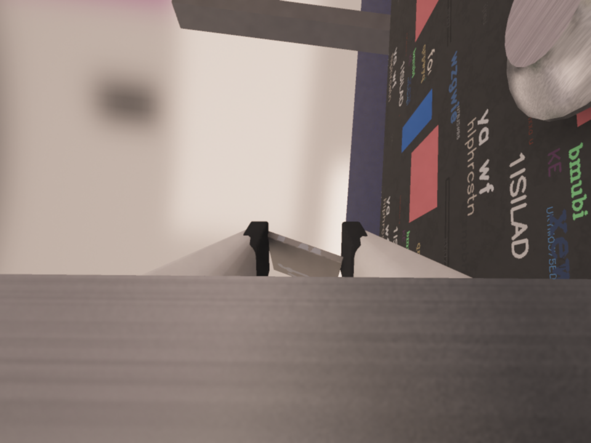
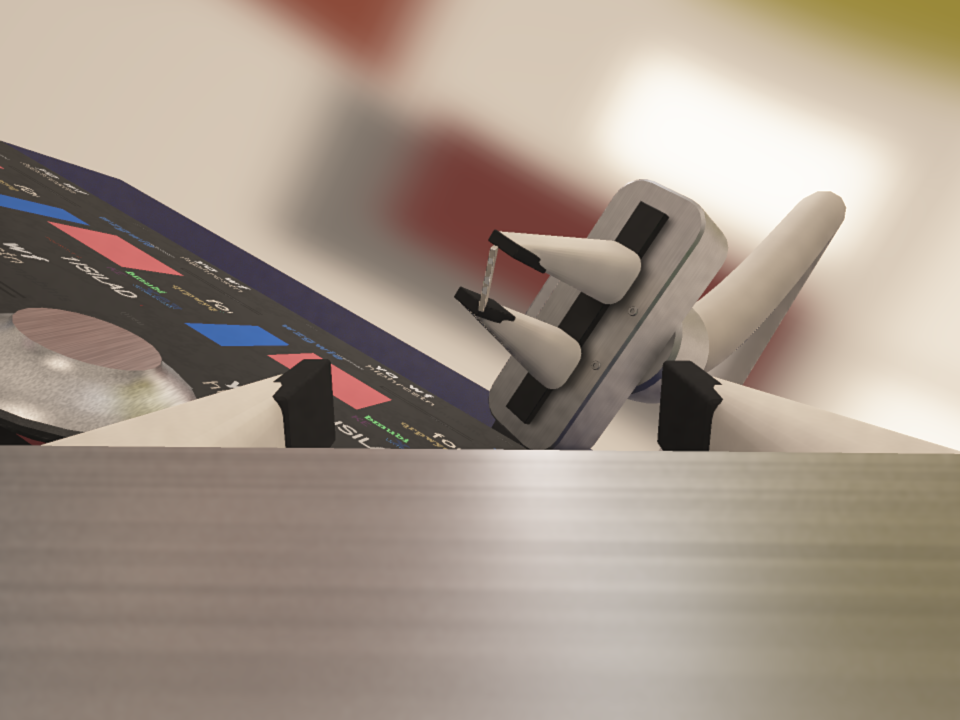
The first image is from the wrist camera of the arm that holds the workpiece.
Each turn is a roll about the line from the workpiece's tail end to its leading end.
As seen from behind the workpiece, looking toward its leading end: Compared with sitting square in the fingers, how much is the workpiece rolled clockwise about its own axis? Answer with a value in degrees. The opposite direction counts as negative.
+20
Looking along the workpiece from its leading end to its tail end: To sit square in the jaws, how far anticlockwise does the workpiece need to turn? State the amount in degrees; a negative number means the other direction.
-20
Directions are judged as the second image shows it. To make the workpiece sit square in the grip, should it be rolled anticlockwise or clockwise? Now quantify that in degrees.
clockwise, 20°
